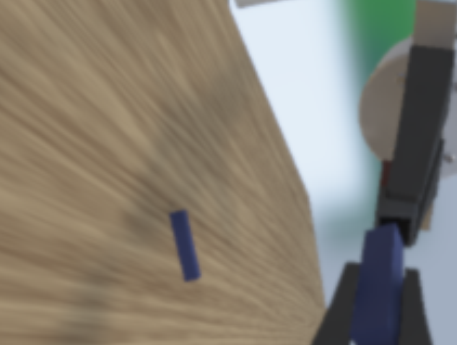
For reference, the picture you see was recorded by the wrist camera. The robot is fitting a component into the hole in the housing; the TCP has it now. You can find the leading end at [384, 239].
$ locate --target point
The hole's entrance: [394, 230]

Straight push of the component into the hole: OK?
Not yet. Roll the component 22° clockwise, as seen from its rear end. Shift the component 2 mm right and 2 mm to the far side. Then push it straight in.

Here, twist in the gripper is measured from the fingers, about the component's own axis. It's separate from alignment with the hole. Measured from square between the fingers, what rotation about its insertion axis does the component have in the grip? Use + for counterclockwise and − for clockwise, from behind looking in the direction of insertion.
22°
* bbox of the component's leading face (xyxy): [365, 223, 404, 255]
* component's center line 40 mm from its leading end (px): [374, 340]
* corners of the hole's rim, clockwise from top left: [379, 215], [411, 218], [408, 245], [376, 242]
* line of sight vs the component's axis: 32°
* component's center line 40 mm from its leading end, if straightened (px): [374, 340]
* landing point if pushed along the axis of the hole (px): [386, 222]
